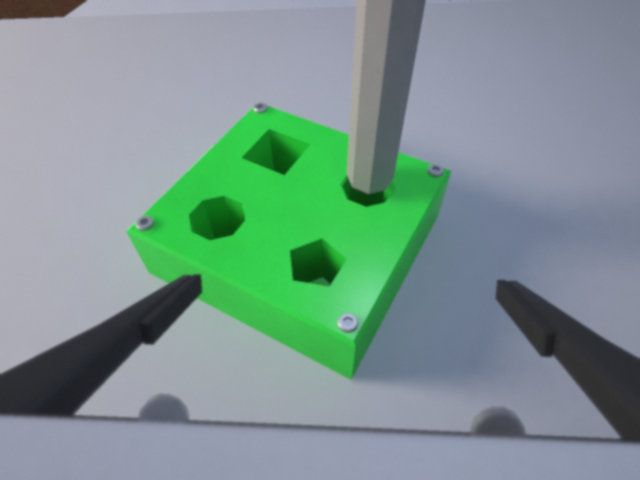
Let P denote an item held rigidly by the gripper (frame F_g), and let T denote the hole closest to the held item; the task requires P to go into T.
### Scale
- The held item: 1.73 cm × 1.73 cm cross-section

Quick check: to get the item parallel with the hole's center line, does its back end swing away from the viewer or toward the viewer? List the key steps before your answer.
Leading end at (370, 175)
50 mm back along its center line: (383, 66)
If it were straight, that would be at (382, 61)
The difference has a component of 4.6 px toward the viewer
At about 1.84 px/mm, that's 4.6 / 1.84 = 2.5 mm
Its back end leans asin(2.5 / 50) = 3° that way, so its leading end points away from the viewer
Answer: Away

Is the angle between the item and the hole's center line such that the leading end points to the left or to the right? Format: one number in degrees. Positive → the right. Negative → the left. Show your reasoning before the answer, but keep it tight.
Leading end at (370, 175)
50 mm back along its center line: (383, 66)
If it were straight, that would be at (382, 61)
The difference has a component of 1.3 px to the right
At about 3.24 px/mm, that's 1.3 / 3.24 = 0.4 mm
Its back end leans asin(0.4 / 50) = 0° that way
Answer: 0
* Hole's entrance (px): (367, 186)
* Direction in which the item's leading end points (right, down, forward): [0.01, 0.56, 0.83]
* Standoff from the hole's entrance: 4.9 mm
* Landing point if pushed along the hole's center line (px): (369, 184)
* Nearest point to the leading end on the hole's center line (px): (368, 177)
